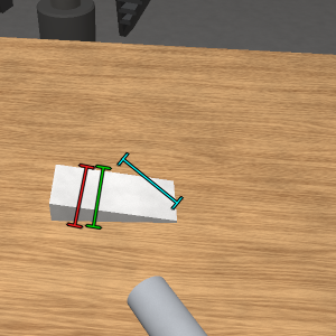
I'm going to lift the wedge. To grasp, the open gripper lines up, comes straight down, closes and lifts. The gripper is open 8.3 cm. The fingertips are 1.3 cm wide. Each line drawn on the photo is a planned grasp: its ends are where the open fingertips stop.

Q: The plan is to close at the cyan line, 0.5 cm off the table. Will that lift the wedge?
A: No
